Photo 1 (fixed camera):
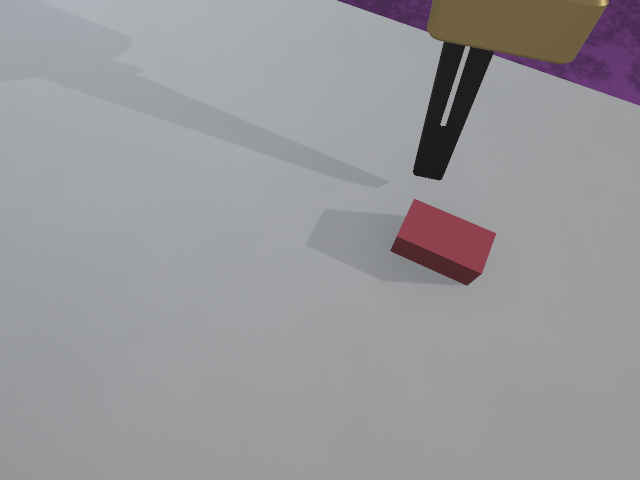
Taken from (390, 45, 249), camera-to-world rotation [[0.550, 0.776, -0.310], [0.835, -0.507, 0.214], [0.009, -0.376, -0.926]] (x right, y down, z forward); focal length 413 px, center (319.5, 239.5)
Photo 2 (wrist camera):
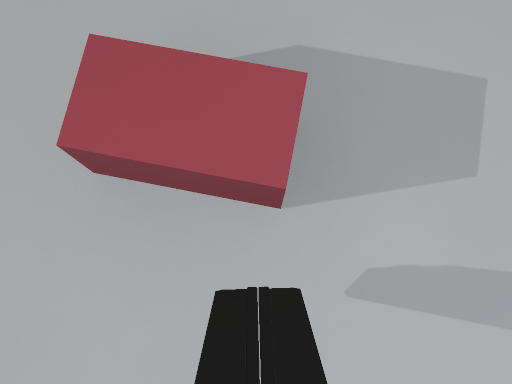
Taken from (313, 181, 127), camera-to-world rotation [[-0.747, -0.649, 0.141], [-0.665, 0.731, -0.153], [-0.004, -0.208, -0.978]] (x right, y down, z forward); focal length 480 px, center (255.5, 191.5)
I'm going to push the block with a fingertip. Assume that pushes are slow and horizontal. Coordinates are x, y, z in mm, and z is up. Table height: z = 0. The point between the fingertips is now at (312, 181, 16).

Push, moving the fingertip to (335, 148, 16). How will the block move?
It slides, and turns counterclockwise by about 30° (seen from above).
